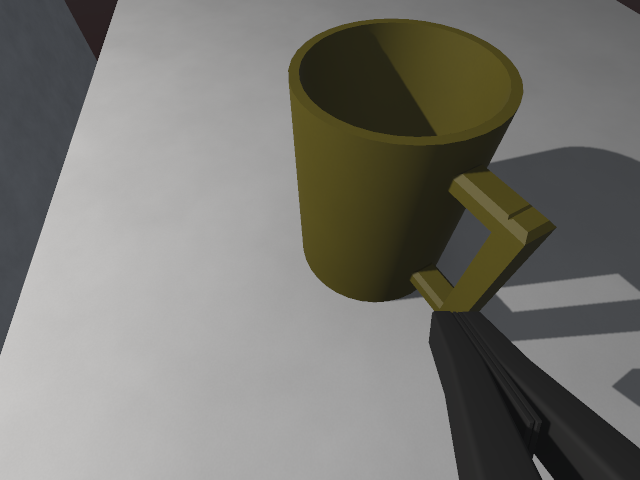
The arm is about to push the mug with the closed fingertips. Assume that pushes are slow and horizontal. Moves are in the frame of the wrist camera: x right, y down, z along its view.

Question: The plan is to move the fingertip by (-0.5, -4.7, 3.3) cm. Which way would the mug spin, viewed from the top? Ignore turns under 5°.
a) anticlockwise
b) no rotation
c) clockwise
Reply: b

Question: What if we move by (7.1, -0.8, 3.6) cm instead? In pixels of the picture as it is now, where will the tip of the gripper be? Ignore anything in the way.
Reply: (612, 280)

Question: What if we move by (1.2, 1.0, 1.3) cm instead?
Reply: (477, 349)

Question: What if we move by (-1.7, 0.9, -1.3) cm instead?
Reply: (396, 384)

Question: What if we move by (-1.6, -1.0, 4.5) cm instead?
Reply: (367, 271)

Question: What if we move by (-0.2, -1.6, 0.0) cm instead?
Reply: (446, 265)

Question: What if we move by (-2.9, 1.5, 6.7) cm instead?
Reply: (332, 324)

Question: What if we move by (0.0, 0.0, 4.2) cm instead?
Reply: (411, 299)

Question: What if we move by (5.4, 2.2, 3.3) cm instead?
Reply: (572, 366)
